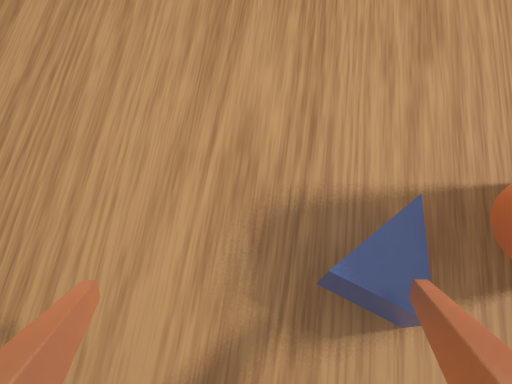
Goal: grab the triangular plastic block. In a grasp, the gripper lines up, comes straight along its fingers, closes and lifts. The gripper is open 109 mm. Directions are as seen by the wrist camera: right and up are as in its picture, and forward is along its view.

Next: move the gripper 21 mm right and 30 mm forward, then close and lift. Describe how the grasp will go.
It's held firmly, and lifts cleanly.

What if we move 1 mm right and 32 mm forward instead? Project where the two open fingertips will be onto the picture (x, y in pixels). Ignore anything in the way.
(131, 270) and (384, 269)
